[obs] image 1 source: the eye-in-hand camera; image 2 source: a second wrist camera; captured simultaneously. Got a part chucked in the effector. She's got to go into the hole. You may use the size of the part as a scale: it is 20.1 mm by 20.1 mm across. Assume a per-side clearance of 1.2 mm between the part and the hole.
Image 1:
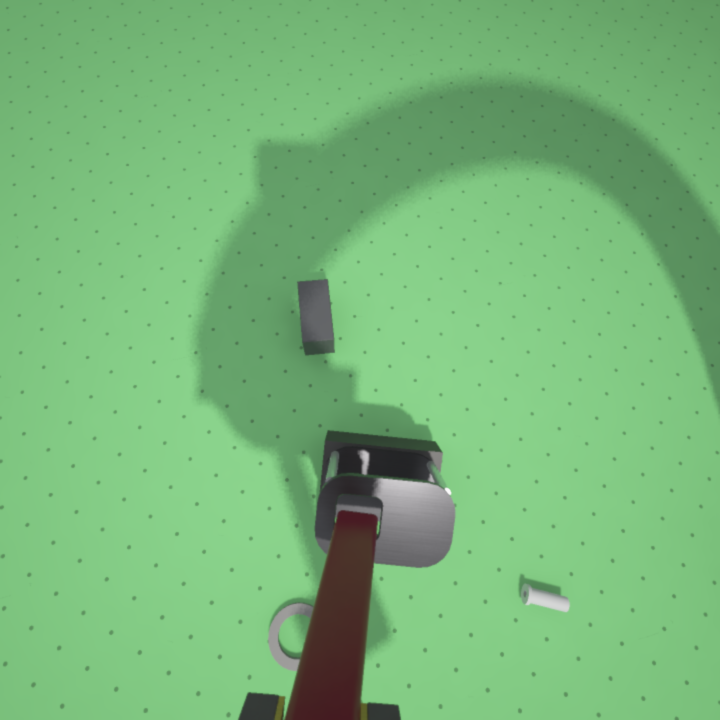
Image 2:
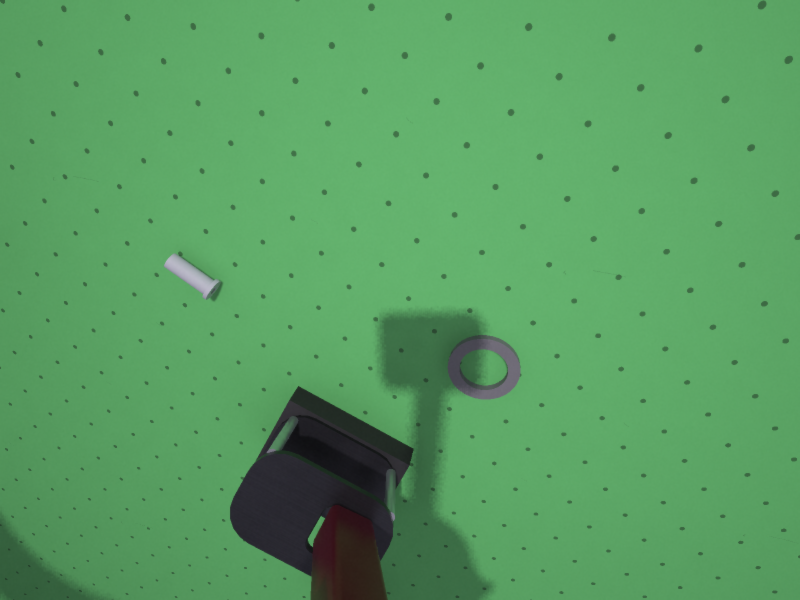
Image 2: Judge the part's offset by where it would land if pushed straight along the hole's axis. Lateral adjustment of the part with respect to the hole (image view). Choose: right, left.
Left

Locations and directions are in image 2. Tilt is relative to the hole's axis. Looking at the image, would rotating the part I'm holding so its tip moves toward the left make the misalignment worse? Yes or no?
Yes

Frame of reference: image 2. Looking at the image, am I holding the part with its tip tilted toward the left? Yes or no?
Yes

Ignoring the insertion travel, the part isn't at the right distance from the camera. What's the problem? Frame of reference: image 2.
It's too close to the camera.

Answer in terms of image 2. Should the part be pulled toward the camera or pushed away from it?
pushed

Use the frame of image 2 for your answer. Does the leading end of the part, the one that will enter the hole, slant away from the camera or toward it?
away

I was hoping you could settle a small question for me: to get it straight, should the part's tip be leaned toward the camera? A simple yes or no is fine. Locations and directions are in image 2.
Yes

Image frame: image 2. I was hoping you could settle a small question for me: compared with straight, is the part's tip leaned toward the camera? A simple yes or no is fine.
No
